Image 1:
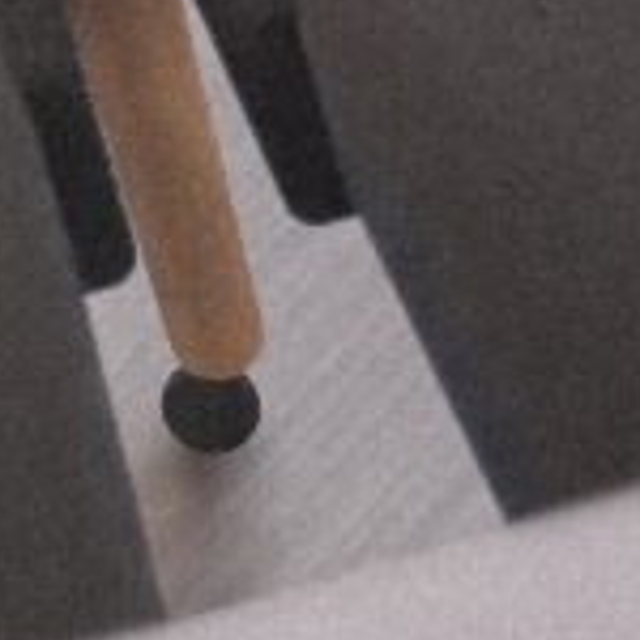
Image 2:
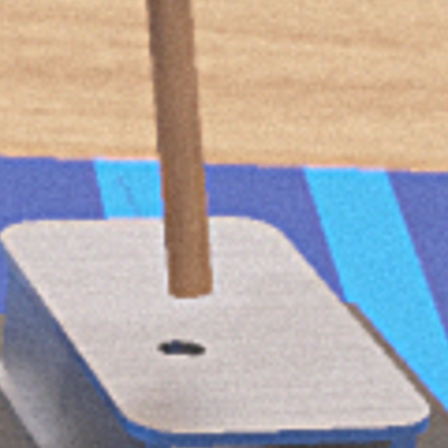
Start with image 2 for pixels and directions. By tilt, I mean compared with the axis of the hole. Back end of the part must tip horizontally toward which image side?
Right
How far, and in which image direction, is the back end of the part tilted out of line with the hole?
9° to the left
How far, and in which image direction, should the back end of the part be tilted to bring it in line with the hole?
9° to the right
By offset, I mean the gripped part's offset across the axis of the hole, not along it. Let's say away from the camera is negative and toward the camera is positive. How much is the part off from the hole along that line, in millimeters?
-1 mm
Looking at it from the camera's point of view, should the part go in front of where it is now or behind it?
front
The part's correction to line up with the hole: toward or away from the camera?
Toward
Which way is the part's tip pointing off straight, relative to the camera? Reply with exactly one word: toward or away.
toward
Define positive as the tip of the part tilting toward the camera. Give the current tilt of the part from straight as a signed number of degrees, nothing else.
3
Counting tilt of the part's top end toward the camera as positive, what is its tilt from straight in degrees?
-3°
